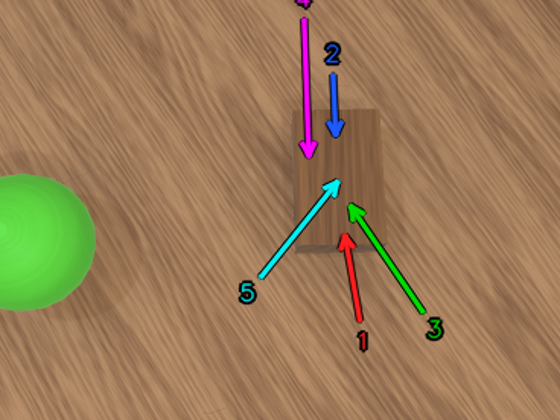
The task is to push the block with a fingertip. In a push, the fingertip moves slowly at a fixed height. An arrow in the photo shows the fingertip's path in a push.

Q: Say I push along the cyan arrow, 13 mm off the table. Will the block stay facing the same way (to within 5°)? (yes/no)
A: no
